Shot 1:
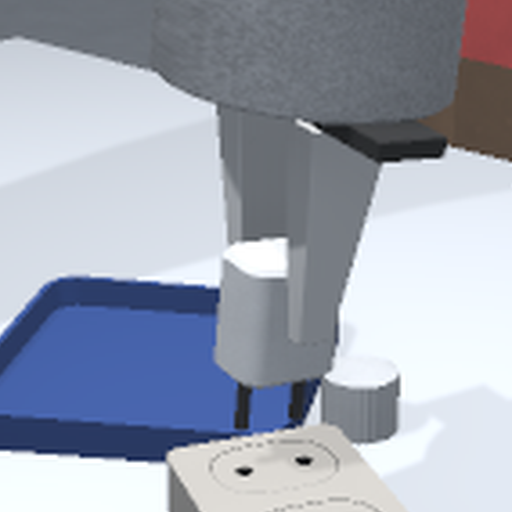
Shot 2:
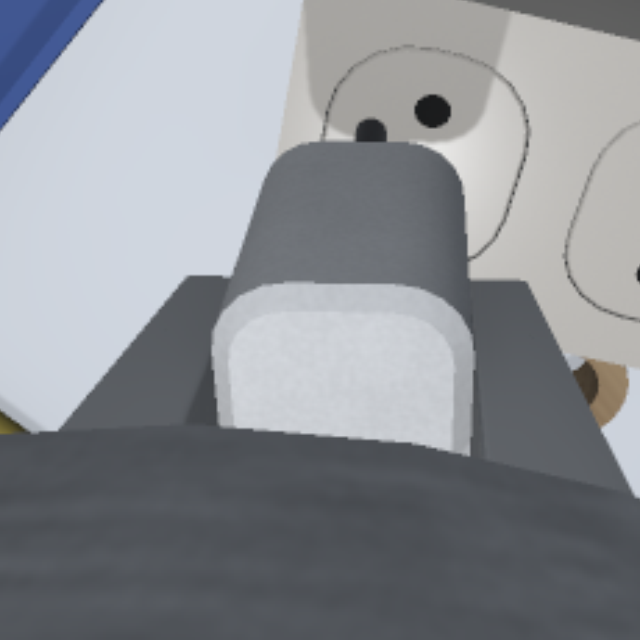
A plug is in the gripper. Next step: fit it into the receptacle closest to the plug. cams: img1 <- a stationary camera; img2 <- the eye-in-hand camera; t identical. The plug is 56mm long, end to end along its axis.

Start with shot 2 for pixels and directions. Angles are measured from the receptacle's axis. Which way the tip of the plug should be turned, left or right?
It should be turned to the right.
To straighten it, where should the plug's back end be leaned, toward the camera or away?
It should be leaned away from the camera.
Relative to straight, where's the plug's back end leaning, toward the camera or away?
It's leaning toward the camera.
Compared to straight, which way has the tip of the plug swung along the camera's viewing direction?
Away from the camera
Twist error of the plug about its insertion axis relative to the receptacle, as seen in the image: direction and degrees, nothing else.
counterclockwise 12°
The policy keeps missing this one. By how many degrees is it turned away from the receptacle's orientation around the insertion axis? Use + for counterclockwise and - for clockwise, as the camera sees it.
12°
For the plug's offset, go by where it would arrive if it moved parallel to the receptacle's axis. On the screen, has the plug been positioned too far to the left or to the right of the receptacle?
It has been positioned too far to the left.
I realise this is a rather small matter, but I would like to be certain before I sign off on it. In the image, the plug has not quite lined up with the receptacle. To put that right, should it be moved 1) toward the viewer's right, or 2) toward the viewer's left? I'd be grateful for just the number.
1
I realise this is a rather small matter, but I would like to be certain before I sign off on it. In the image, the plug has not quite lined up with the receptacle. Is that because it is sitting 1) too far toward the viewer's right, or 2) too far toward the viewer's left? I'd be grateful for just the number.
2
